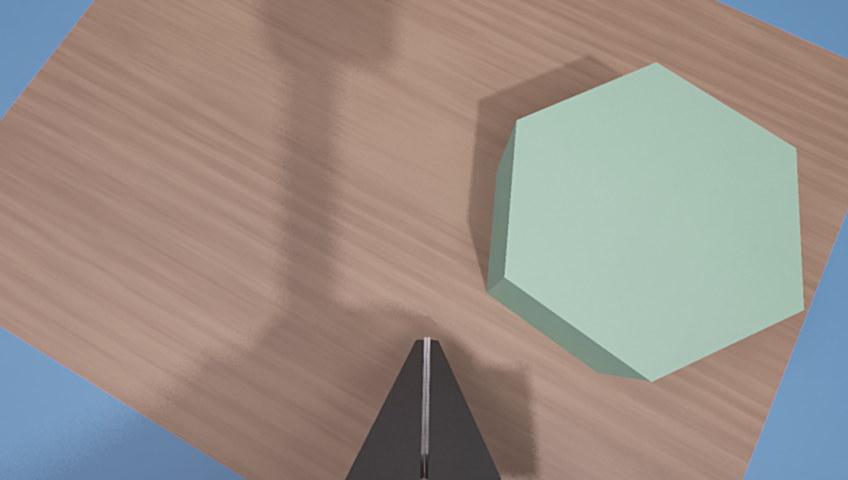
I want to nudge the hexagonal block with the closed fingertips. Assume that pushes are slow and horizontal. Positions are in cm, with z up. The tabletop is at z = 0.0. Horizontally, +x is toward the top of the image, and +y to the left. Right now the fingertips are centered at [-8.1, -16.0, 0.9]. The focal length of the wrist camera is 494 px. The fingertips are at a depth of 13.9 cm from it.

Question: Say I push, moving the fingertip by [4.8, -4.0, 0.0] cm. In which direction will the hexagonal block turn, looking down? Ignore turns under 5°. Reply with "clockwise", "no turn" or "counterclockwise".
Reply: clockwise
